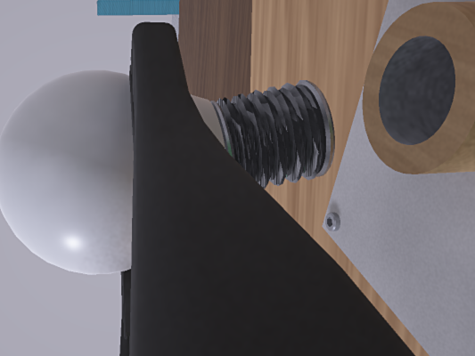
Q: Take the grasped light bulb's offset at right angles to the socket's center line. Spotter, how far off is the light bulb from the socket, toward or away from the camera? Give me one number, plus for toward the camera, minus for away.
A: -2 mm
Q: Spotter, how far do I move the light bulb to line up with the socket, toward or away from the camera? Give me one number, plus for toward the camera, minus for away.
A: +2 mm
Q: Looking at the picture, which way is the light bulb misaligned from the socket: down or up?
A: Down
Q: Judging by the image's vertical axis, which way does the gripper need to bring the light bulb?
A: Up
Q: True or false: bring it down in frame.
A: False
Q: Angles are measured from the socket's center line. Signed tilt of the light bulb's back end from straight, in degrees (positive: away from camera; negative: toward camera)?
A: +6.1°
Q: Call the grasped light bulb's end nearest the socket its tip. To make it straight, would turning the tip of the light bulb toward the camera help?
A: No
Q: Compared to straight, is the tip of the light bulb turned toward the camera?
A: Yes
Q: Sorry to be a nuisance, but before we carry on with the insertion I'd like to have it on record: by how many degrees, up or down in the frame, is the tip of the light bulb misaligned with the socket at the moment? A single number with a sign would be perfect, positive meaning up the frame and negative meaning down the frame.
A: +9.9°
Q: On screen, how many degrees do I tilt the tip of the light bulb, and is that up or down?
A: 9.9°, down
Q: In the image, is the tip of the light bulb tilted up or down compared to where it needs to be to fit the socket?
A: up
